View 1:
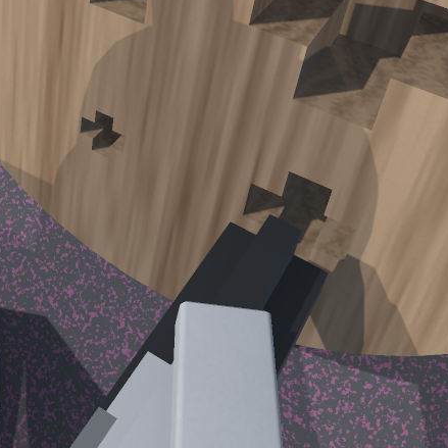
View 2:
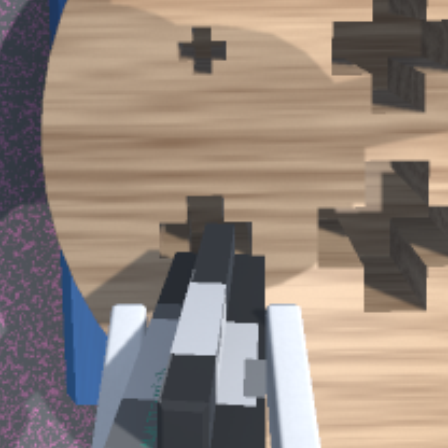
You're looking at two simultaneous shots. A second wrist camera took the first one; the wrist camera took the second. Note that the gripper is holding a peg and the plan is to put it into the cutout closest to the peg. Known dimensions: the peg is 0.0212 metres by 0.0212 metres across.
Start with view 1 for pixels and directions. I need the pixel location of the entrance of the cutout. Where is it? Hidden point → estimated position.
(297,222)

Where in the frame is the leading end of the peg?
(276,254)

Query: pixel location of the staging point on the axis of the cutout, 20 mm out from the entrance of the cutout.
(264,283)

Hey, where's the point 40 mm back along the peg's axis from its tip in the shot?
(172,427)

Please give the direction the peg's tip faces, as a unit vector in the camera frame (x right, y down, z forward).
[0.48, -0.47, 0.74]

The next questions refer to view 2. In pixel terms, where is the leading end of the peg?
(220,266)

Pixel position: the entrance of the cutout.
(205,240)

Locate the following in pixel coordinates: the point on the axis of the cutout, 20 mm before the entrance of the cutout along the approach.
(205,276)

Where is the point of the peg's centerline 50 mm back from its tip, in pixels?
(198,393)

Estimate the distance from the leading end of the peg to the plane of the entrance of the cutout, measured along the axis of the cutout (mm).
15 mm

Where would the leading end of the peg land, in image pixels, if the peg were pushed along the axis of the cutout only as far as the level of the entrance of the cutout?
(219,239)

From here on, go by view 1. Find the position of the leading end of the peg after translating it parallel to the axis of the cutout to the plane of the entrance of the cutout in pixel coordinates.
(300,210)

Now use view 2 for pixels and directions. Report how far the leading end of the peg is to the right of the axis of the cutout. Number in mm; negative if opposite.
+4

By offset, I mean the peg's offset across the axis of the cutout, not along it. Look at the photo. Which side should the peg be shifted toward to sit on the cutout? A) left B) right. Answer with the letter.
A

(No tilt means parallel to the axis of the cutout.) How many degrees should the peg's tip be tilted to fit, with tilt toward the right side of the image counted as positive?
-5.2°

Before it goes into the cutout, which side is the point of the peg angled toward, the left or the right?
It's angled toward the right.
